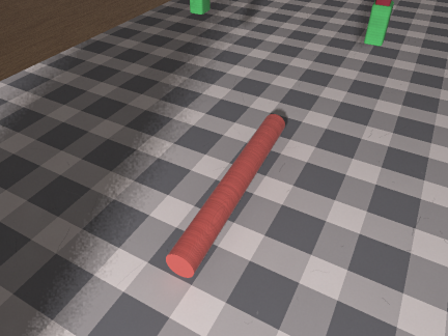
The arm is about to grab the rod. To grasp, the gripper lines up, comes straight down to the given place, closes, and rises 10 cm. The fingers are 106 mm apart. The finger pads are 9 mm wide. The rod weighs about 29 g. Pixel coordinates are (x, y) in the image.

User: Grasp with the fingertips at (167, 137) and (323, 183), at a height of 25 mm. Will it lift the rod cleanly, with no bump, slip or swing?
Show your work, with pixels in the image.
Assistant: Way in: clear.
Between the pads: nothing. They close 8 mm short of it.
Answer: No
